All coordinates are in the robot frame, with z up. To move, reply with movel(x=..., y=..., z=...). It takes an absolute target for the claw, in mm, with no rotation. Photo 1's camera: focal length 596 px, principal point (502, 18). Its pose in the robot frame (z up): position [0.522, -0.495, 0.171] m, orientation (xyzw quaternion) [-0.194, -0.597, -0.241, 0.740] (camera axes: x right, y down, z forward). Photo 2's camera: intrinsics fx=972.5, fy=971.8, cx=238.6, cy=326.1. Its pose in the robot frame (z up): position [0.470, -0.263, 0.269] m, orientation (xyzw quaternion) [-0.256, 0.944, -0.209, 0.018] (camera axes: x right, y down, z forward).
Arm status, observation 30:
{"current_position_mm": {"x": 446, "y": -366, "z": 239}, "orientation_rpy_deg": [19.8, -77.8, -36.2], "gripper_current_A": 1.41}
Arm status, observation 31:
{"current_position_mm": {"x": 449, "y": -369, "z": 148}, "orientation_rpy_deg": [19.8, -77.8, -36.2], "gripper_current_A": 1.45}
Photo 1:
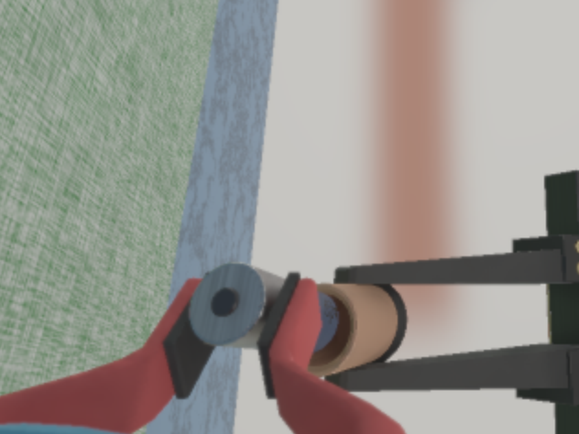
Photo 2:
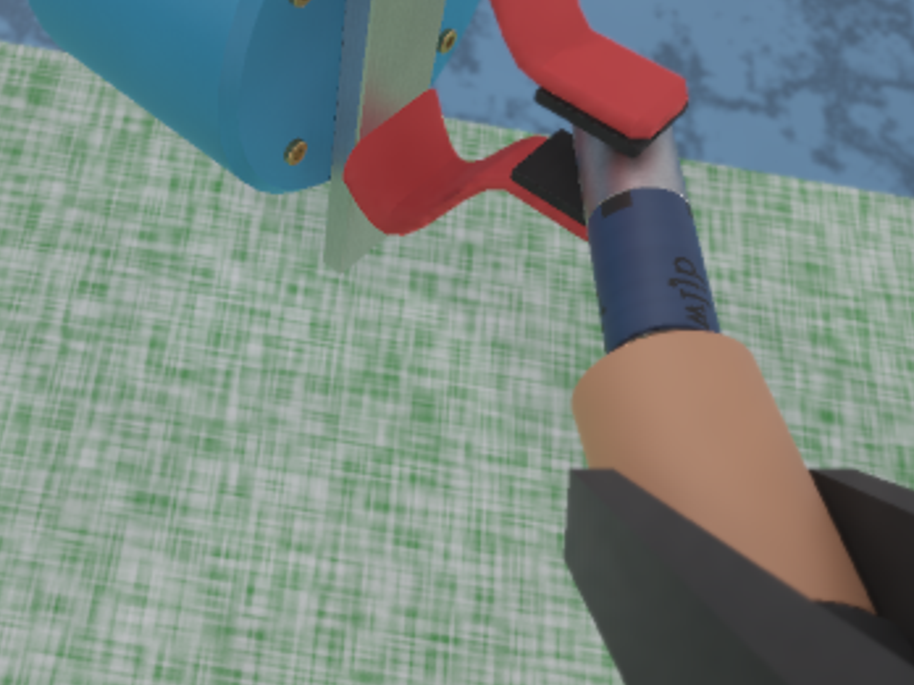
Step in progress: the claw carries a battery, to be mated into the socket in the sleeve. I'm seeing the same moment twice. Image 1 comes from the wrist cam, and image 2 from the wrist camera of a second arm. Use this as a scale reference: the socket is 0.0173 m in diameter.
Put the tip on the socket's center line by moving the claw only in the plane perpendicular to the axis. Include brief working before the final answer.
Now at {"x": 449, "y": -369, "z": 148}
Move by {"x": 2, "y": 1, "z": 0}
x: 449 + 2 = 451
y: -369 + 1 = -368
z: 148 + 0 = 148
So: movel(x=451, y=-368, z=148)
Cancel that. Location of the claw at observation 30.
{"x": 446, "y": -366, "z": 239}
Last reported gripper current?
1.45 A
